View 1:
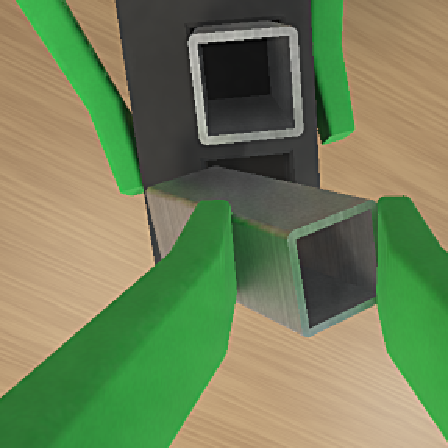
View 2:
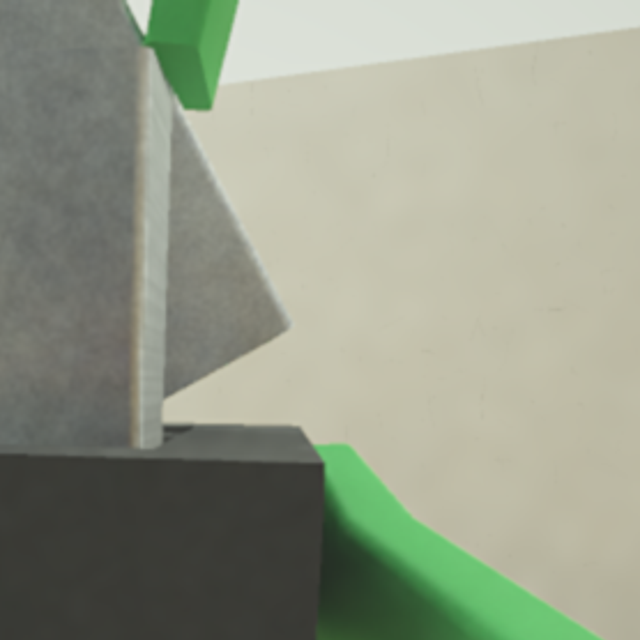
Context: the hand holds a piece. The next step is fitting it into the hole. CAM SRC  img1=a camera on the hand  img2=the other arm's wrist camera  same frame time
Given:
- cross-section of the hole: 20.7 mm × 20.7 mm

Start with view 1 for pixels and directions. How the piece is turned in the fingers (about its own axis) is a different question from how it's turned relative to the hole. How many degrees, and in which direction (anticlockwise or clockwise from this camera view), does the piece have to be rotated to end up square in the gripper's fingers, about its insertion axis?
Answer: 9°, clockwise
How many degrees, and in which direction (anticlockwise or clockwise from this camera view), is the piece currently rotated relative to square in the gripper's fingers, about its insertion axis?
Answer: 9°, anticlockwise
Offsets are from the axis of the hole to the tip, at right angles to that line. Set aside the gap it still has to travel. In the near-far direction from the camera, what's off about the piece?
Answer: It's too far from the camera.
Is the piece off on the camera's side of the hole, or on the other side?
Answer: the other side
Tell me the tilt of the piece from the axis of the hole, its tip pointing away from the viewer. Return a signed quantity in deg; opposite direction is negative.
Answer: 3
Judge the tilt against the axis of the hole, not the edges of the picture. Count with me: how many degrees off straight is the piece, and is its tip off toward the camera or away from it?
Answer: 3 degrees, away from the camera.
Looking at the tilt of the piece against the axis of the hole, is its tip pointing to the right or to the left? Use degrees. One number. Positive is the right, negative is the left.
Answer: -30
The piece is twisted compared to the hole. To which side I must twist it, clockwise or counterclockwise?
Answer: Clockwise
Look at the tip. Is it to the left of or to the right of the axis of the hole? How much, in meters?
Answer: left, 0.0147 m
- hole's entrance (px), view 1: [251, 198]
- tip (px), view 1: [191, 216]
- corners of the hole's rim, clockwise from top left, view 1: [205, 161], [289, 153], [295, 234], [214, 242]
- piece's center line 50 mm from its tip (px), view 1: [323, 262]
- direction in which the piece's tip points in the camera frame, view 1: [-0.57, -0.24, 0.79]
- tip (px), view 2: [218, 369]
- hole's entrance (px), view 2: [104, 427]
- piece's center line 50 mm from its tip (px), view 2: [31, 15]
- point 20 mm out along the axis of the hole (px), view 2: [107, 272]
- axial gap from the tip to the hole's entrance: 0.0079 m
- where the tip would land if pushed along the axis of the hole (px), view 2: [216, 430]
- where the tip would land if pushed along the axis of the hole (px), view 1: [192, 207]
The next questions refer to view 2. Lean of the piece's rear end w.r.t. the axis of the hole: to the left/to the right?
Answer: left
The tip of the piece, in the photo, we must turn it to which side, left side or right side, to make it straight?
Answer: left
